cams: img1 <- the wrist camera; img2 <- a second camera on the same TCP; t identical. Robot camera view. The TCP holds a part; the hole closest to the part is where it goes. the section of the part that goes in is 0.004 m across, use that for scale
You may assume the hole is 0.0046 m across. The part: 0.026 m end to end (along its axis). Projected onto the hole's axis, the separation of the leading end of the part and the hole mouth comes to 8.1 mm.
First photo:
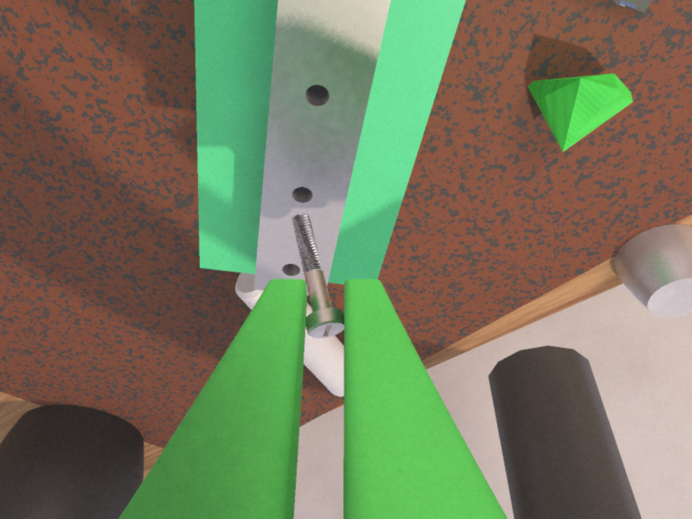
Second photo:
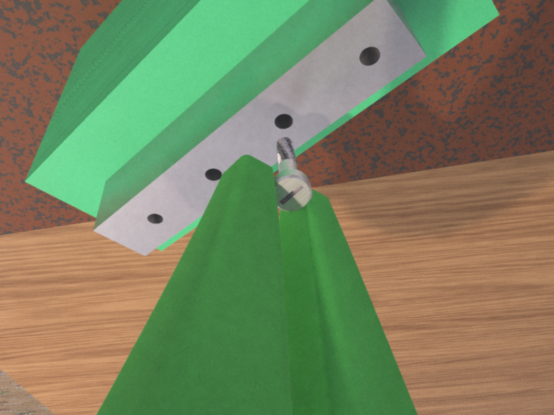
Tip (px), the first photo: (300, 218)
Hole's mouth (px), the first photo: (302, 194)
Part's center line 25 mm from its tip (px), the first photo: (326, 325)
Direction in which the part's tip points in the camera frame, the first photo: [-0.23, -0.85, 0.47]
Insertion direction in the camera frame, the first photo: [0.01, -0.73, 0.69]
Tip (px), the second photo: (284, 144)
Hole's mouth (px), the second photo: (283, 121)
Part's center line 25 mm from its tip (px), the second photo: (291, 191)
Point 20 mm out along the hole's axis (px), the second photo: (291, 178)
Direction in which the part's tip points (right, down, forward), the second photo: [-0.03, -0.47, 0.88]
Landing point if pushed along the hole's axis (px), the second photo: (281, 122)
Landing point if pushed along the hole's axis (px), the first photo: (302, 193)

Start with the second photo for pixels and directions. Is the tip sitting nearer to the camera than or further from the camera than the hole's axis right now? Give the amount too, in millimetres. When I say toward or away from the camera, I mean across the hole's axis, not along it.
Further, 0.3 mm

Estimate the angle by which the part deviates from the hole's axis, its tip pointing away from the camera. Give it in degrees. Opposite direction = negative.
19.9

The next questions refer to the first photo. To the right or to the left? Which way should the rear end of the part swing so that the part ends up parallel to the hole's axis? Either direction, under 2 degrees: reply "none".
Left
